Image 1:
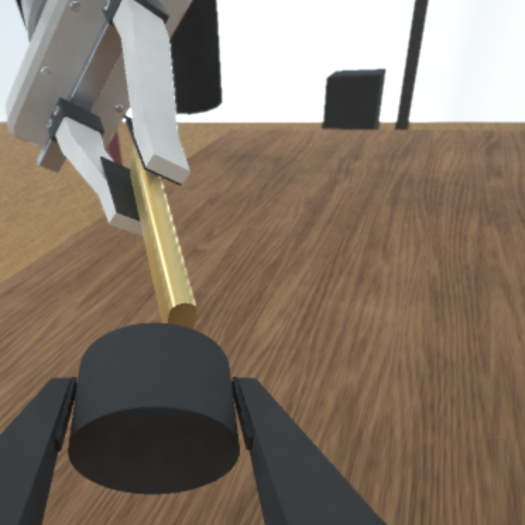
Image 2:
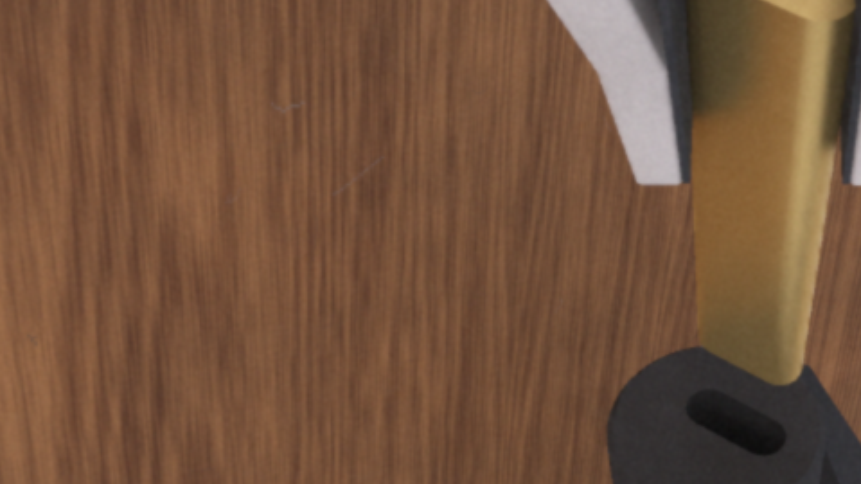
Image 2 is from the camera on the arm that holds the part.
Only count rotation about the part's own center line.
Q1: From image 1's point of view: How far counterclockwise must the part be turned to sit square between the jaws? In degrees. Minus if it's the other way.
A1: -30
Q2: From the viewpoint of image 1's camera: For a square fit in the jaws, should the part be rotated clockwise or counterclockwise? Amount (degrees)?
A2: 30° clockwise
